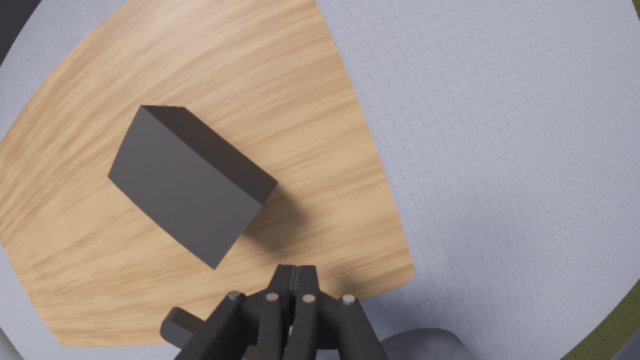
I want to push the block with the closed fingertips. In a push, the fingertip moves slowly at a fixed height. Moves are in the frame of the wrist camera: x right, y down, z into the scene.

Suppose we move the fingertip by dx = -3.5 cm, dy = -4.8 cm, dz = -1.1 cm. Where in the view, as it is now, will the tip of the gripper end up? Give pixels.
[218, 186]

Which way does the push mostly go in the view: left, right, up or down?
up

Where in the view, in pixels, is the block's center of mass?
[194, 179]

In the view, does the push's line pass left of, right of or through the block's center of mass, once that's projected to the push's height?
Right of it

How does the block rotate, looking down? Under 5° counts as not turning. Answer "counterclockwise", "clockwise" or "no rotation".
counterclockwise
